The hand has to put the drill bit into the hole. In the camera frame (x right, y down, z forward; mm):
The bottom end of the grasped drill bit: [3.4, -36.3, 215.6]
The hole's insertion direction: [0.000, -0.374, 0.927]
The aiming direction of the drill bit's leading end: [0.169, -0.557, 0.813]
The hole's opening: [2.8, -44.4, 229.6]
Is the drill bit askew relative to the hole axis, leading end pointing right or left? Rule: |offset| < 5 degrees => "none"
Right
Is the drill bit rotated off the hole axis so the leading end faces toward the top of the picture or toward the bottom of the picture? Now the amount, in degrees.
Up, 12 degrees
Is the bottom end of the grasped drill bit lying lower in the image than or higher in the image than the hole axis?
Lower
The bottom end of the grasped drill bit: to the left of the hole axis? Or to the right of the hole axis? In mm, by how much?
Right, 0.6 mm
